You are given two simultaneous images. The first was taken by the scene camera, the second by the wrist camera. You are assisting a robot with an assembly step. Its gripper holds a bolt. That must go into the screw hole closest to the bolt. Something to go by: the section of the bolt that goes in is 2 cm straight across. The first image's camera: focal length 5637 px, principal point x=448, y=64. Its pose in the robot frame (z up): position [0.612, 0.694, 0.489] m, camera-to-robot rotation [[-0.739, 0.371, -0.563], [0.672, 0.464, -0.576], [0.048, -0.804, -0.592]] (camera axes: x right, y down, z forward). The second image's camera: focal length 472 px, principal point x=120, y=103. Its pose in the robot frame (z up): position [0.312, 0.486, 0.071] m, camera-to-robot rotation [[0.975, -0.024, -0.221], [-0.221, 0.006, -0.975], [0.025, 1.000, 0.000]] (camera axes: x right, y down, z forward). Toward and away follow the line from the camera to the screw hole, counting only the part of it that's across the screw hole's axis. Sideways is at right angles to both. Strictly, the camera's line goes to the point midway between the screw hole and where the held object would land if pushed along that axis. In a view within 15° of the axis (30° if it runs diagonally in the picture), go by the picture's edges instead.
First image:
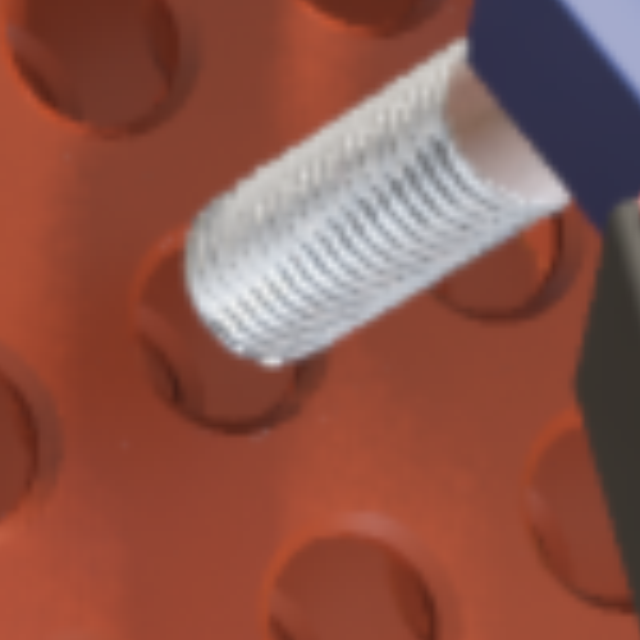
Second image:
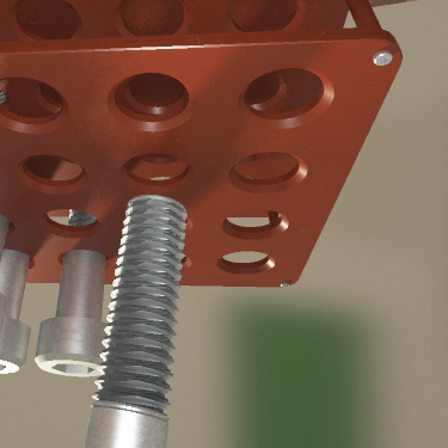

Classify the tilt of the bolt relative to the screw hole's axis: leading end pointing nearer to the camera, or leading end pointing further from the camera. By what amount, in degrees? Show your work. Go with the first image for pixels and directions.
Leading end at x=259, y=279
50 mm back along its center line: x=494, y=134
If it were straight, that would be at x=453, y=162
The difference has a component of 50.6 px further from the camera
At about 8.5 px/mm, that's 50.6 / 8.5 = 6.0 mm
Its back end leans asin(6.0 / 50) = 7° that way, so its leading end points nearer to the camera
So: nearer, 7°

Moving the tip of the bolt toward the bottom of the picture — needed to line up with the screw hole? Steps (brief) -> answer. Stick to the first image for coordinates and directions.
Leading end at x=259, y=279, screw hole at x=230, y=325
Gap along the axis ≈ 10.8 mm
Pushed straight in, it lands at x=220, y=302
Its miss has a component of 24.7 px toward the top of the picture
Scale that way ≈ 9.02 px/mm
Offset = 24.7 / 9.02 = 2.7 mm
So: yes
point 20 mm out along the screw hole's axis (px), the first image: x=303, y=282
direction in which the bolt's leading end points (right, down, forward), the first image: [-0.51, 0.33, 0.80]
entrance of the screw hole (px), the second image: x=156, y=174
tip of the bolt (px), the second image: x=156, y=208
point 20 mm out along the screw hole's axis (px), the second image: x=156, y=230
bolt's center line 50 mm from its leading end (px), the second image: x=133, y=384
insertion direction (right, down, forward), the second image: [0.06, -0.75, 0.66]
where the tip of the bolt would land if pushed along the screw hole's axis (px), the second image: x=157, y=179
